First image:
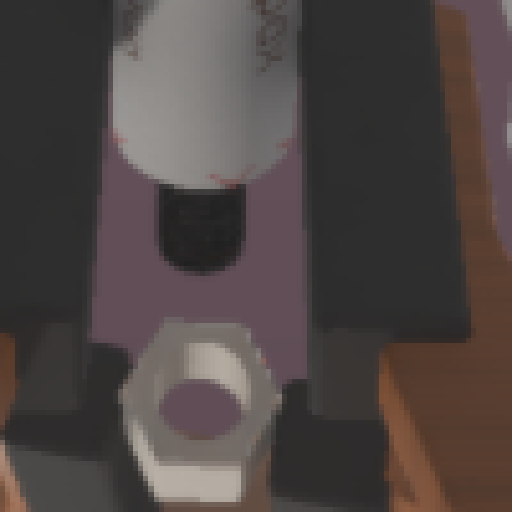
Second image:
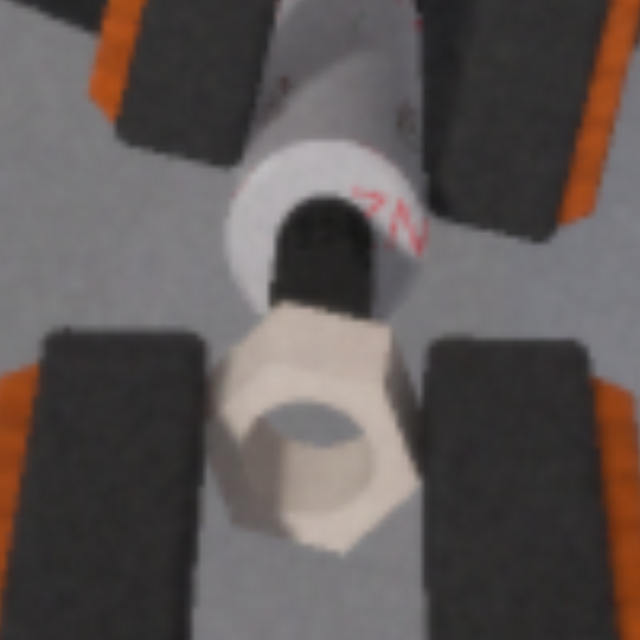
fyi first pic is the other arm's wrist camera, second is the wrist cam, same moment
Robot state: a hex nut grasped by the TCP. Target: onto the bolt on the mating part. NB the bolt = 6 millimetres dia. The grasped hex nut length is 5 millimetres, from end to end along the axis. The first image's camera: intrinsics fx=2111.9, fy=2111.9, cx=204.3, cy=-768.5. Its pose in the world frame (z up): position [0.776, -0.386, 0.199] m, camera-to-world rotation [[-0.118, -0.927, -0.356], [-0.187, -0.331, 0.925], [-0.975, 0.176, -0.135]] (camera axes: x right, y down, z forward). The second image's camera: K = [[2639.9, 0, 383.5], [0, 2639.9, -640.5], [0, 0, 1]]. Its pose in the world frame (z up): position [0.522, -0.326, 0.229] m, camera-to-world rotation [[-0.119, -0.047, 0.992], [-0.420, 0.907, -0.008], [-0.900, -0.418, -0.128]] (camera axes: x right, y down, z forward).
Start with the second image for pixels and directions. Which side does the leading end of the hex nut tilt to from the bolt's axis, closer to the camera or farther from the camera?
Closer

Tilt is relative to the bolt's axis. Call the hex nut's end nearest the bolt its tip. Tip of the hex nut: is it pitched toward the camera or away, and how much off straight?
Toward, 16°

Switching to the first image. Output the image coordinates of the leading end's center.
(202, 390)

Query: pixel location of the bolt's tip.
(200, 242)

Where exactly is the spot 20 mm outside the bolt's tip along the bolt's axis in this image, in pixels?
(195, 468)

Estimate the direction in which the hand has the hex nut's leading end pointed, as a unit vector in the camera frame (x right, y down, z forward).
[0.03, -0.81, -0.59]

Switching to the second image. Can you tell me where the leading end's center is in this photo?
(319, 391)

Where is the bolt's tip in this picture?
(321, 298)

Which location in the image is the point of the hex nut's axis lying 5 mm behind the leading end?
(308, 457)

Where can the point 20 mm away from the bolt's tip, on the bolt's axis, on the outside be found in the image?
(308, 442)

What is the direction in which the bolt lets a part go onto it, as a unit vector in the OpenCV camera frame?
[0.01, 0.01, 1.00]

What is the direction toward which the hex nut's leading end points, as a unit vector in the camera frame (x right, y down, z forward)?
[0.08, -0.26, 0.96]

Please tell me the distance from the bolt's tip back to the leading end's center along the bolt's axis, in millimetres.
13.0 mm

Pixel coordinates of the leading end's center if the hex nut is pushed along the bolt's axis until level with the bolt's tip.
(326, 302)

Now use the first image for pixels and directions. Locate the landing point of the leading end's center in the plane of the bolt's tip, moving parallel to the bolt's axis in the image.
(205, 241)
